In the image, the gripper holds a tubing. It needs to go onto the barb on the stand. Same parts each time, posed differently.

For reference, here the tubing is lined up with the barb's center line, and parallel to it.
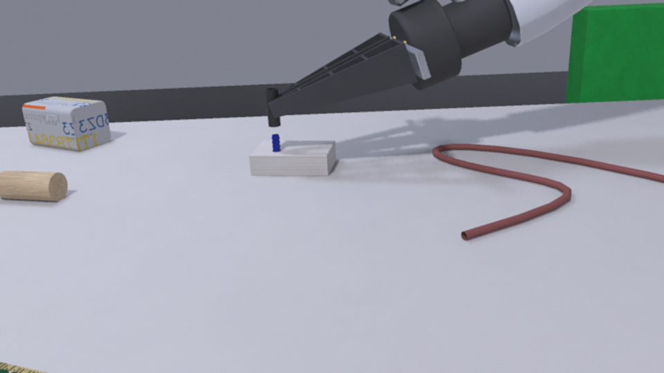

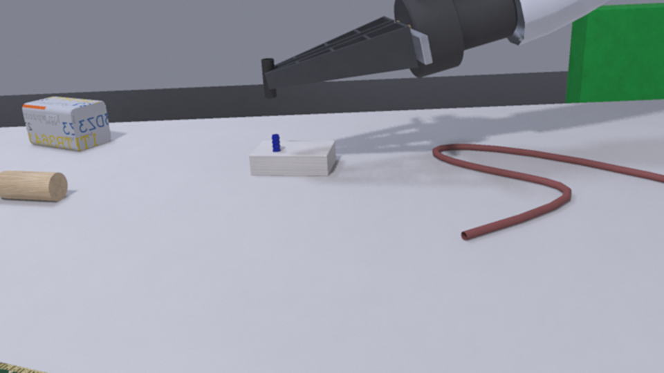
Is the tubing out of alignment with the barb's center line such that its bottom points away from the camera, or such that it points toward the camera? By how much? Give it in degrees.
Away, 2.4°

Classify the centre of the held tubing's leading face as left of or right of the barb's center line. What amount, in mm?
Left, 1.5 mm
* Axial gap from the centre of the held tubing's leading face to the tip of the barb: 32.6 mm

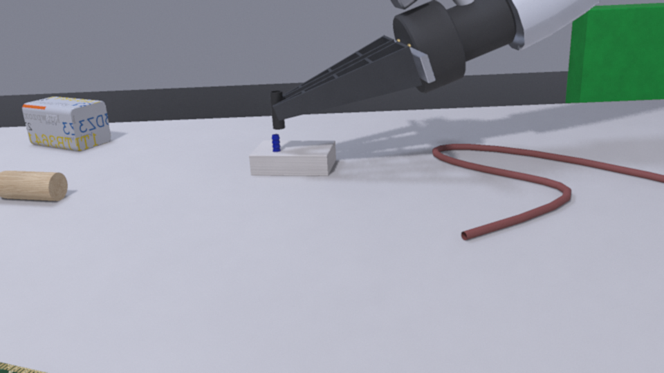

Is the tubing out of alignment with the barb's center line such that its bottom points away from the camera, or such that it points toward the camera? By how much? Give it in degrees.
Toward, 0.2°

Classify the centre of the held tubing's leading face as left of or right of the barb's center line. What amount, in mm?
Right, 3.6 mm
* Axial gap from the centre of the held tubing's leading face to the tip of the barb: 5.3 mm

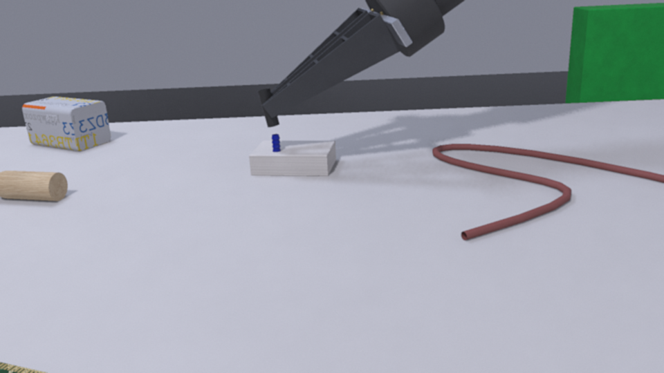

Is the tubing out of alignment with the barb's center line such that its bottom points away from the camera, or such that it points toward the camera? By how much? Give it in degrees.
Toward, 6.6°

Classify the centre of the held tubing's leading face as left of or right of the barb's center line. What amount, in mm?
Left, 0.8 mm
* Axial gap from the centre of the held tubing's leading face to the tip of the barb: 7.5 mm

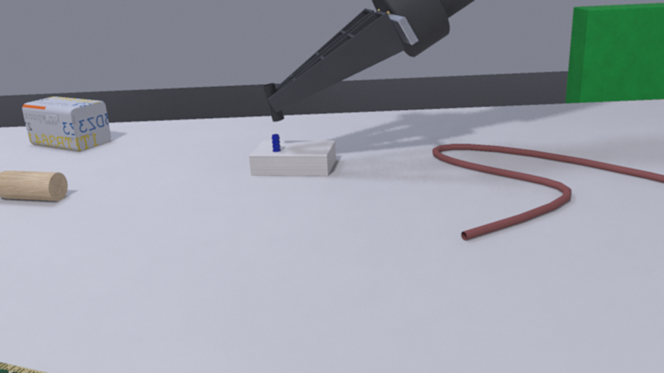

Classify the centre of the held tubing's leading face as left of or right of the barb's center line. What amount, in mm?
Right, 3.8 mm
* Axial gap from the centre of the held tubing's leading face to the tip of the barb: 10.2 mm
